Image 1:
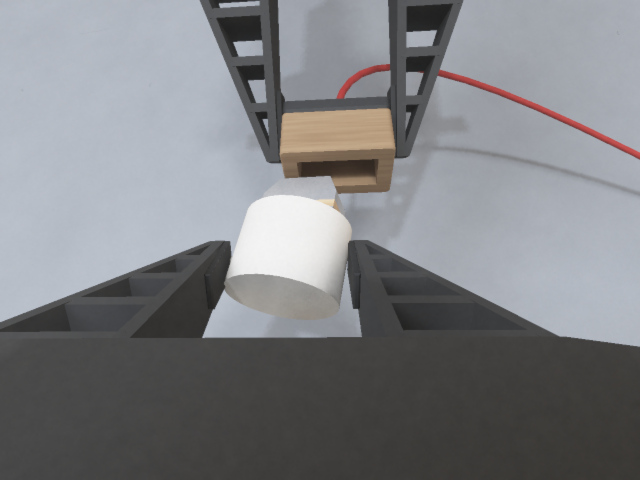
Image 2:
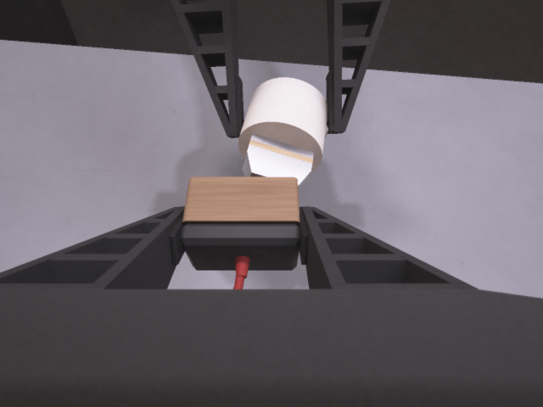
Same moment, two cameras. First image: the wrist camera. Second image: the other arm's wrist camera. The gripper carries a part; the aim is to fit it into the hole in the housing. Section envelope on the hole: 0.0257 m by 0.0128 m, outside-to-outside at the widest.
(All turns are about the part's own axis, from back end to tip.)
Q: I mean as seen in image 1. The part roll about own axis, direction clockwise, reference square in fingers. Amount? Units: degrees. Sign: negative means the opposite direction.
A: -17
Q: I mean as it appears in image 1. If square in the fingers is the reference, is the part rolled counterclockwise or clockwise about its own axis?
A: Counterclockwise
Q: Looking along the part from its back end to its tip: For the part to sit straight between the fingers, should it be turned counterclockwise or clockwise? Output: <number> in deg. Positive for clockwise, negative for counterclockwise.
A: 17
